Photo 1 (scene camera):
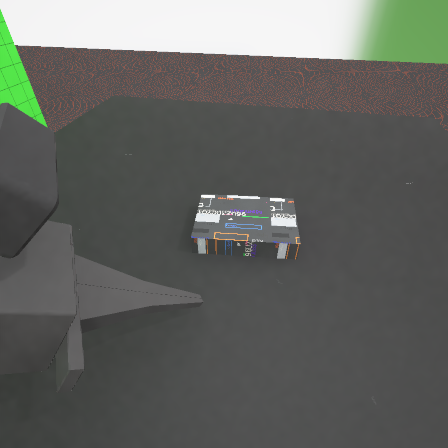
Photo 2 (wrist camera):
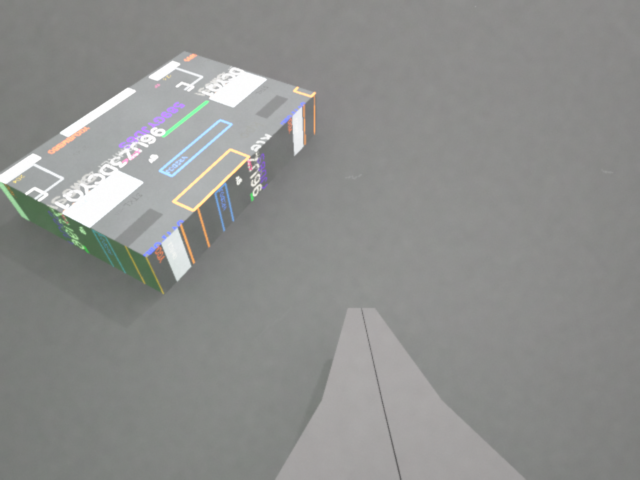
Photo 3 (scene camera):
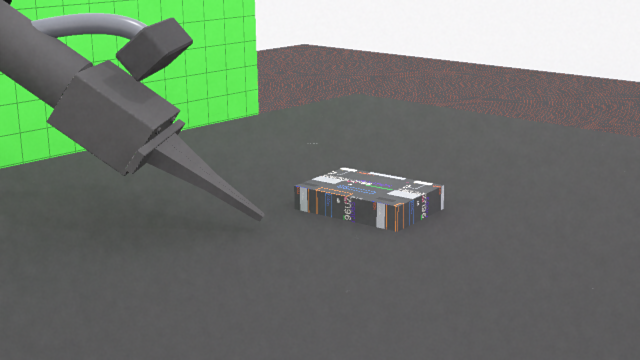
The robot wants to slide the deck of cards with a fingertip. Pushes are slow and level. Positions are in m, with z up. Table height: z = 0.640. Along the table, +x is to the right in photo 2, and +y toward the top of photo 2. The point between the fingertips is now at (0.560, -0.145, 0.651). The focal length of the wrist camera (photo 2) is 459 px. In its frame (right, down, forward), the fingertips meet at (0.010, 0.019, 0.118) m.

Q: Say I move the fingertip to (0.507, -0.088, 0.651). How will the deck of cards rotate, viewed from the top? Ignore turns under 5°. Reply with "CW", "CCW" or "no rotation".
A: no rotation

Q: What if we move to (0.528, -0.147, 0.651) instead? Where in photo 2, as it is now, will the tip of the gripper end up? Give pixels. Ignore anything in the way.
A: (234, 321)

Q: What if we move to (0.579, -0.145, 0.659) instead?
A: (441, 298)

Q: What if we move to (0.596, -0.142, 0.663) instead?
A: (510, 275)

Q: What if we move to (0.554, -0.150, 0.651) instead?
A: (337, 332)
